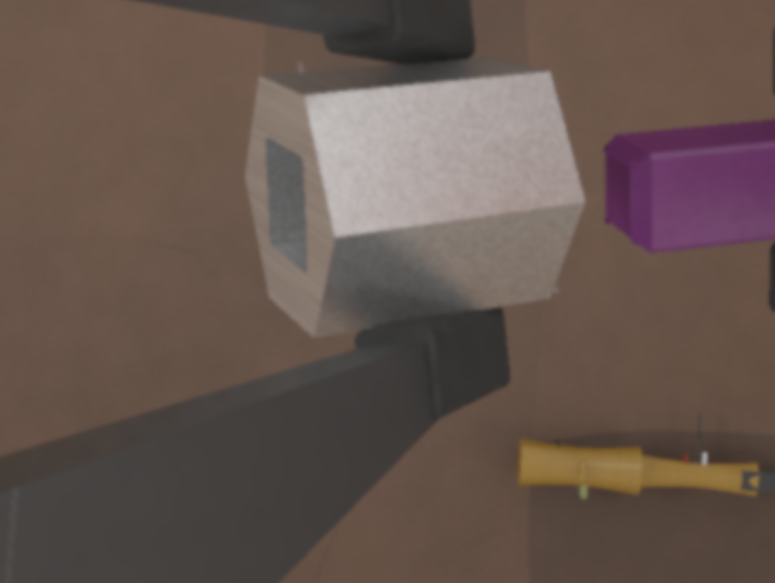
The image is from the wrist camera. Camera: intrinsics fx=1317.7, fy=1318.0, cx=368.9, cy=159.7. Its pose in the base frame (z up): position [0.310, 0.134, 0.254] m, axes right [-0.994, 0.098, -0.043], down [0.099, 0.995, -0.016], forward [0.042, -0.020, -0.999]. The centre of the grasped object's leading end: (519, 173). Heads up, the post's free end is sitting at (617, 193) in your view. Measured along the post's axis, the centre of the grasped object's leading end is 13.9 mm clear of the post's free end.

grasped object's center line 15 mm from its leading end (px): (404, 188)
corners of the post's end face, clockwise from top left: (602, 144), (632, 162), (633, 245), (603, 222)
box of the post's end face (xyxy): [602, 144, 633, 245]
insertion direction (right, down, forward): [0.98, -0.09, 0.16]
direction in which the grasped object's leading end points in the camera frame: [0.92, -0.11, 0.37]
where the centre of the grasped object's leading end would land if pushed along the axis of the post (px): (630, 162)
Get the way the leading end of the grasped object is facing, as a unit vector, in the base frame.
[-0.91, -0.03, -0.41]
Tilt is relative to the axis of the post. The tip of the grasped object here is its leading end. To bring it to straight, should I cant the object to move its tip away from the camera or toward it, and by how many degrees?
Tip toward the camera, 12.2°
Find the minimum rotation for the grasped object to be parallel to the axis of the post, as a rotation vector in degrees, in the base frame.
[0, 12, -1]
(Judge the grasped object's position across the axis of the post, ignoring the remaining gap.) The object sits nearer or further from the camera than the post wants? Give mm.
Nearer, 5.6 mm.
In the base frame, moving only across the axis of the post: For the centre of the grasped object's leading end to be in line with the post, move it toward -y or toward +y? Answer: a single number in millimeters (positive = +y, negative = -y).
+3.7
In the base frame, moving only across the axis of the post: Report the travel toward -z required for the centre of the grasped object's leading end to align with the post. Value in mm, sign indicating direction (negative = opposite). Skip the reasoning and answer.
+5.5
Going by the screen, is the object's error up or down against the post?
The error is up on the screen.
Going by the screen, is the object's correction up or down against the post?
The correction is down on the screen.
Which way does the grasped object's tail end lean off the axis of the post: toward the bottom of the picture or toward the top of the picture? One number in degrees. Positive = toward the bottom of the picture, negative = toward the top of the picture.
+1.6
